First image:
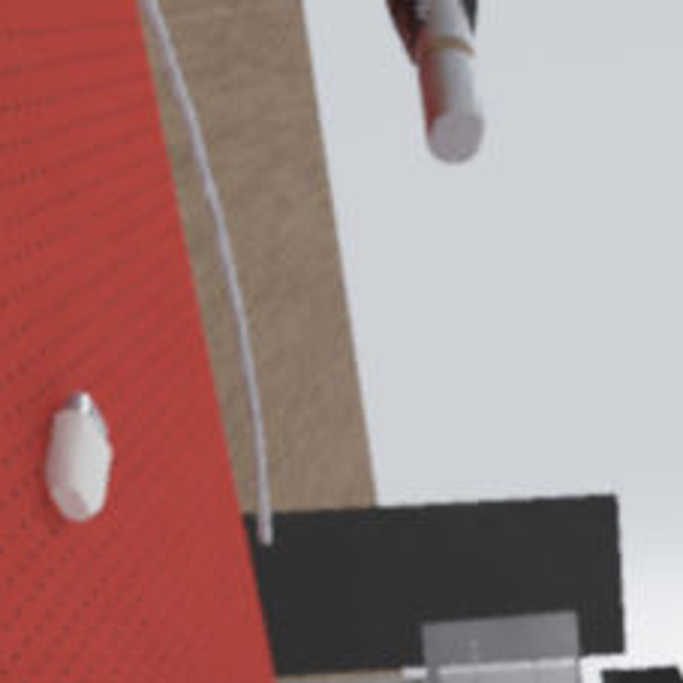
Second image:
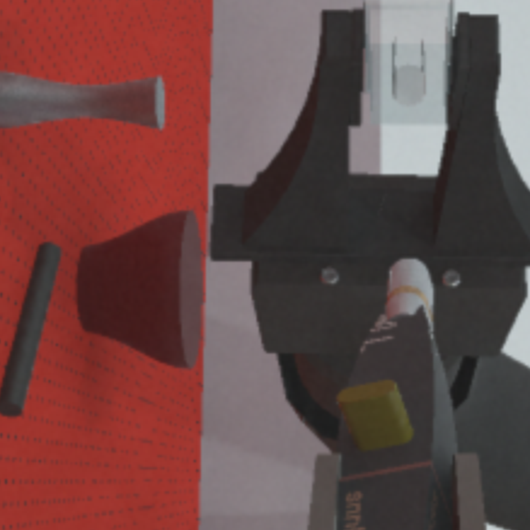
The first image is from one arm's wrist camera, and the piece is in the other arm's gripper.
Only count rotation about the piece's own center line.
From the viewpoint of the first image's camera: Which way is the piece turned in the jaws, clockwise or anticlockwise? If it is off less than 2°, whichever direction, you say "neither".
clockwise

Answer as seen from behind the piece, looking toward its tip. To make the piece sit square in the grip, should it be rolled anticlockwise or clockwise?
clockwise

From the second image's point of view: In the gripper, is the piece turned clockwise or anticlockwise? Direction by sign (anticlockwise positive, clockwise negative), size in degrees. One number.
16
